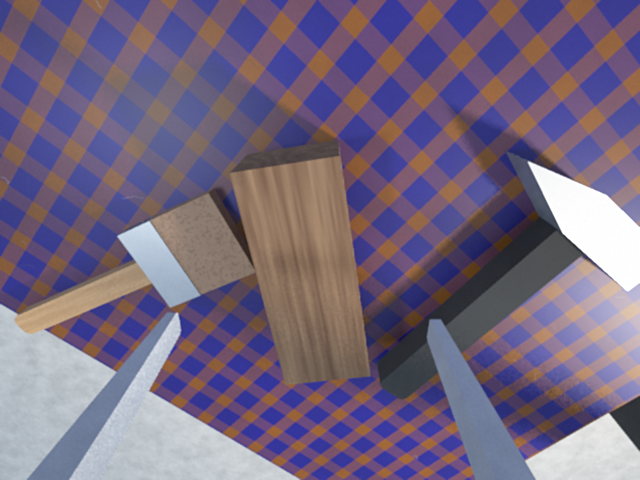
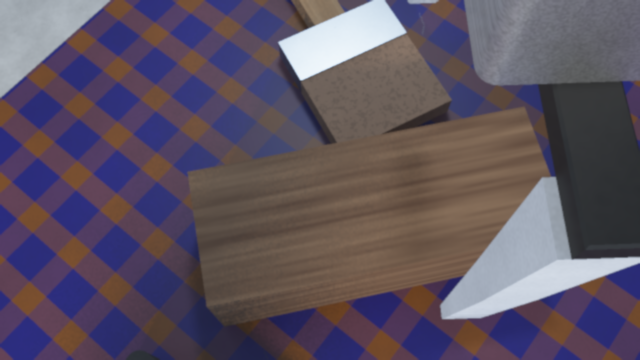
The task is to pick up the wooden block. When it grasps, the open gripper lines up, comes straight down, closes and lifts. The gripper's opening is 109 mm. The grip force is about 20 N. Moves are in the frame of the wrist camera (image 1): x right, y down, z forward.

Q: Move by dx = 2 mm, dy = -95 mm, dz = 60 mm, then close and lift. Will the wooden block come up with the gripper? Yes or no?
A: No

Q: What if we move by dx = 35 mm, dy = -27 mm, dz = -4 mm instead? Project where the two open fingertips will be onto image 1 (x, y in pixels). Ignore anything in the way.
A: (258, 261) and (514, 267)

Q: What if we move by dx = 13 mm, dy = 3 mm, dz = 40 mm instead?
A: (230, 311) and (430, 317)

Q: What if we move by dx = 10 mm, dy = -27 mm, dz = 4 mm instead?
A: (205, 259) and (449, 265)

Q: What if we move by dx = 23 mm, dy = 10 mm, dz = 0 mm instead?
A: (231, 344) and (481, 351)
